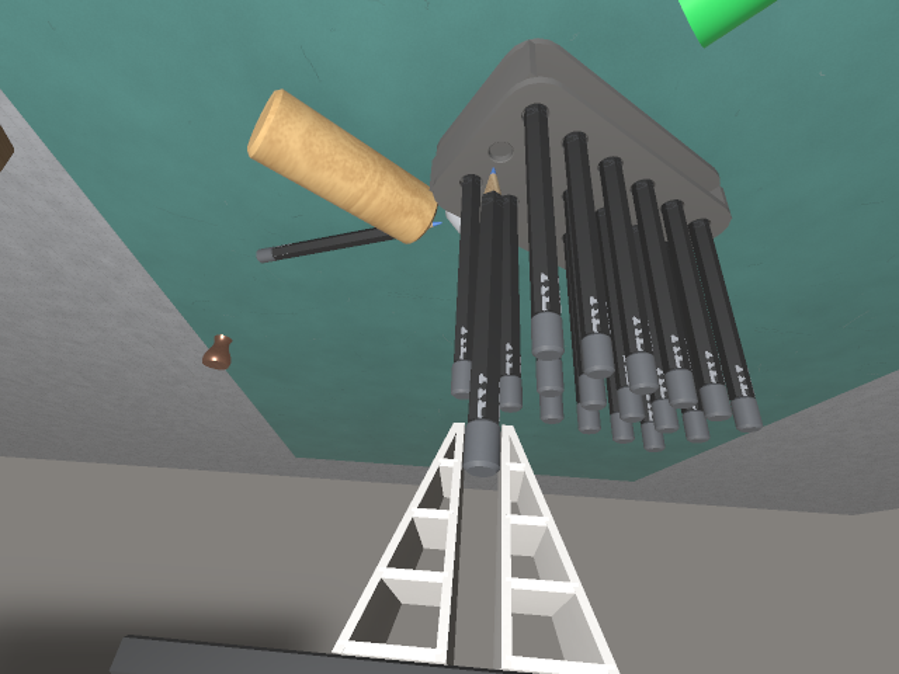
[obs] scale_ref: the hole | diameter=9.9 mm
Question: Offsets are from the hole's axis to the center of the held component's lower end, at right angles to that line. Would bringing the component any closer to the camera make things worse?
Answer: Yes

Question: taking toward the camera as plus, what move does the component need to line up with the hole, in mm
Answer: -2.8 mm

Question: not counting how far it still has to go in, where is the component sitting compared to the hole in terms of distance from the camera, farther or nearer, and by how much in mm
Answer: nearer, 2.8 mm

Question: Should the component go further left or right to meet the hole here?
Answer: right

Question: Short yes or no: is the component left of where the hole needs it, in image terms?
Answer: Yes

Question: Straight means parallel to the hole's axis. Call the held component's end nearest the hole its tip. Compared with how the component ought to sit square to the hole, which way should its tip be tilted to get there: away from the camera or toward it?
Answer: Toward it
